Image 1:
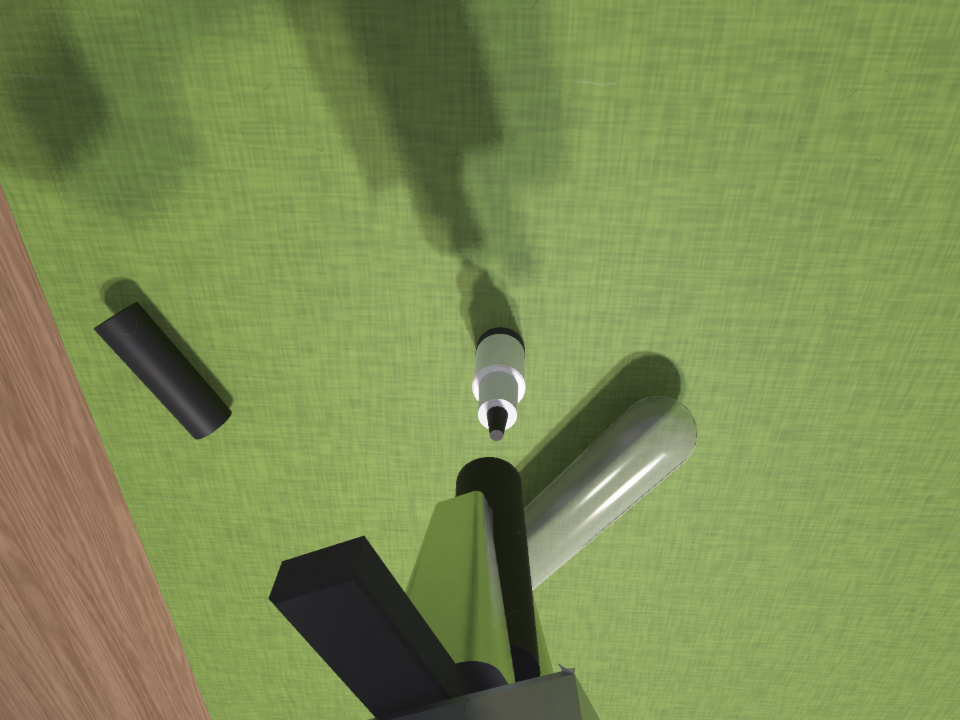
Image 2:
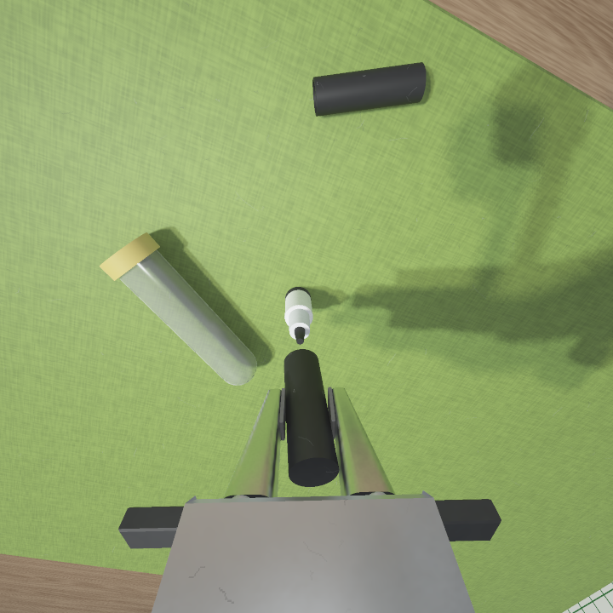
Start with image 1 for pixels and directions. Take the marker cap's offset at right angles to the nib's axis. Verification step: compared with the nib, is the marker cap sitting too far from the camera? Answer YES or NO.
YES
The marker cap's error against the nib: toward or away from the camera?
Away
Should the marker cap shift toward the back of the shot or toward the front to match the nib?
Toward the front
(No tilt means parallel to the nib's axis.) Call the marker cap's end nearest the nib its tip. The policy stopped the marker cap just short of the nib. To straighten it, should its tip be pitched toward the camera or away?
Its tip should be pitched toward the camera.
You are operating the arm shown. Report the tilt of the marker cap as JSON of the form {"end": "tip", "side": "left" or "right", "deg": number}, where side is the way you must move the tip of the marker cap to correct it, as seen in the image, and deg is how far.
{"end": "tip", "side": "right", "deg": 3}
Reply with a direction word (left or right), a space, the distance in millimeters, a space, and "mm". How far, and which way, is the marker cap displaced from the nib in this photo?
left 1 mm
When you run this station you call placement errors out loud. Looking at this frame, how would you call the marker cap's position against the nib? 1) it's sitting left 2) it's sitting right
1
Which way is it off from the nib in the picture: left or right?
Left
